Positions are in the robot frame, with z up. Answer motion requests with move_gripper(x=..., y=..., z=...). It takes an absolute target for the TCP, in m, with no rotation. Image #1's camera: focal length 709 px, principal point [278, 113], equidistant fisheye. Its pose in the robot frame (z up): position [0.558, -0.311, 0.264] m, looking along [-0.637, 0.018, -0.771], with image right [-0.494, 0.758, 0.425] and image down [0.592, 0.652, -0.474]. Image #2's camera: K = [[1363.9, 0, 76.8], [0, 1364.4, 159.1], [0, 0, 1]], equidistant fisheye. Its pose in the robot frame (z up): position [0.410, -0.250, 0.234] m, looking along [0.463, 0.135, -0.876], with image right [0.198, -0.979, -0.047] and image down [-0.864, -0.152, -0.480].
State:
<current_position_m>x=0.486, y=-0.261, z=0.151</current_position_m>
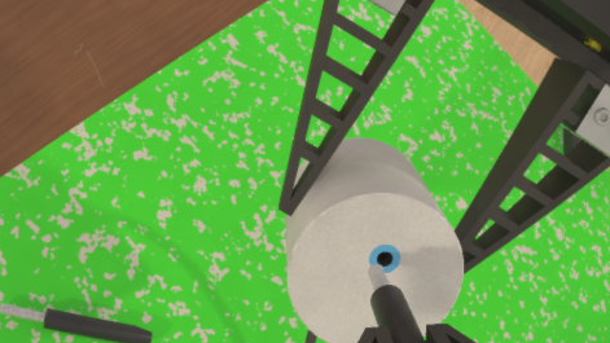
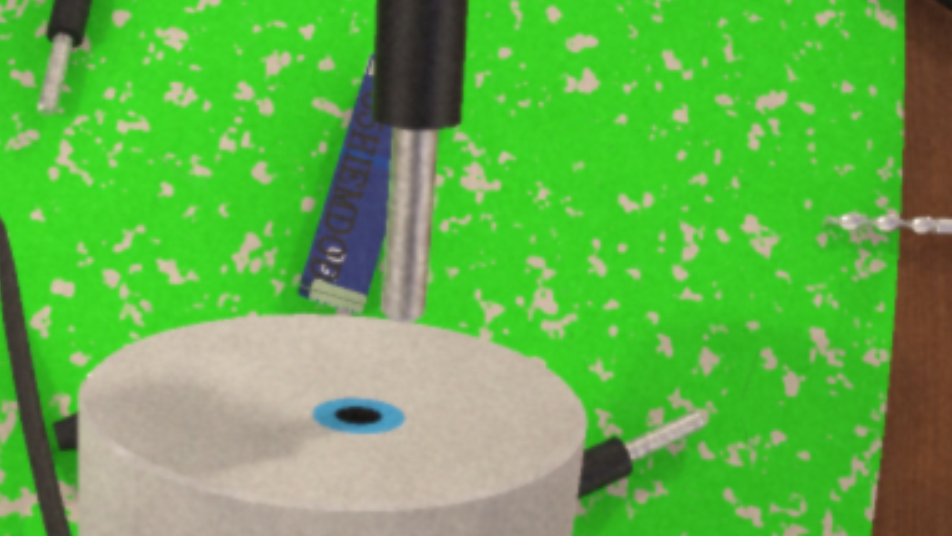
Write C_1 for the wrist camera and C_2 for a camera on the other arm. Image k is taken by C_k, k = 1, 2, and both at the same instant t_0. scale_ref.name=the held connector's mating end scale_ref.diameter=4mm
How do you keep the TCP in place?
move_gripper(x=0.486, y=-0.261, z=0.151)
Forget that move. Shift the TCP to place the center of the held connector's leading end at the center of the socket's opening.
move_gripper(x=0.478, y=-0.259, z=0.146)
